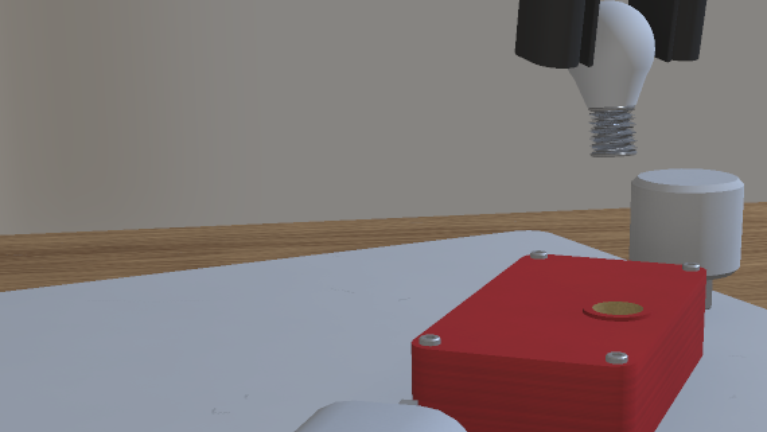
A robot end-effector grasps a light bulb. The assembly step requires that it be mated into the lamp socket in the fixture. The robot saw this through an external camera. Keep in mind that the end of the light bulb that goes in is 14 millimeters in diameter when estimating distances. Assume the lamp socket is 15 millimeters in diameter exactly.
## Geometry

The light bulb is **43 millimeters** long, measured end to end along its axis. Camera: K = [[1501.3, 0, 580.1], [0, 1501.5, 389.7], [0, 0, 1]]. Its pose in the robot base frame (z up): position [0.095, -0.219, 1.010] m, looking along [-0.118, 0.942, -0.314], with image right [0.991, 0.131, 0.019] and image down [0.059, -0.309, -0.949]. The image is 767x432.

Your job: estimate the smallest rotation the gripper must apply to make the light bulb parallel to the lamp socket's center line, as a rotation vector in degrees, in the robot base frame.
[5, 5, 0]
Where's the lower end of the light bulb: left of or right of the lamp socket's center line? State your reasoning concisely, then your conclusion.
Leading end at (613, 155), lamp socket at (617, 308)
Gap along the axis ≈ 44.6 mm
Pushed straight in, it lands at (609, 305)
Its miss has a component of 8.0 px left
Scale that way ≈ 3.38 px/mm
Offset = 8.0 / 3.38 = 2.4 mm
Final answer: Left
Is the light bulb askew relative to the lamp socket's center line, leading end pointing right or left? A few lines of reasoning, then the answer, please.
Leading end at (613, 155)
30 mm back along its center line: (608, 48)
If it were straight, that would be at (616, 48)
The difference has a component of 7.7 px left
At about 3.55 px/mm, that's 7.7 / 3.55 = 2.2 mm
Its back end leans asin(2.2 / 30) = 4° that way, so its leading end points right
Final answer: Right
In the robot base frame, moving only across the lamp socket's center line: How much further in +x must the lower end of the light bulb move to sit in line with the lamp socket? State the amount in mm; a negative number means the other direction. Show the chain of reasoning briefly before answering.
Move right ≈ 2.4 mm, along [0.99, 0.10, 0.00]
Move away from the camera ≈ -2.4 mm, along [-0.10, 0.99, 0.00]
x: 2.4 × 0.99 + -2.4 × -0.1 = 2.6 mm
Final answer: 2.6
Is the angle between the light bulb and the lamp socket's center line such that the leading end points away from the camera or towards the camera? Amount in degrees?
Towards, 5°
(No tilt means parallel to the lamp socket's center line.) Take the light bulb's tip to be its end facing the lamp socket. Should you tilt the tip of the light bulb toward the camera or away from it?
away
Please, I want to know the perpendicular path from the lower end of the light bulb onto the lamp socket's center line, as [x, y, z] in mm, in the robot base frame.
[2.6, -2.1, 0.0]
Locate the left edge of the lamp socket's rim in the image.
(592, 307)
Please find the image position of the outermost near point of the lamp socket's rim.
(617, 314)
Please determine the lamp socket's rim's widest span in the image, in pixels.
51 px
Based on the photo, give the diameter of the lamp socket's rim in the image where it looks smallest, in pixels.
13 px
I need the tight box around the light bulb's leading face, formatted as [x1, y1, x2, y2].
[590, 153, 637, 157]
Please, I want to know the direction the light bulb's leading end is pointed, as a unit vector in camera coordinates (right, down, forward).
[0.05, 0.97, 0.22]
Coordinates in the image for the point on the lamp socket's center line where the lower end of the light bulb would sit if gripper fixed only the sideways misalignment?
(622, 157)
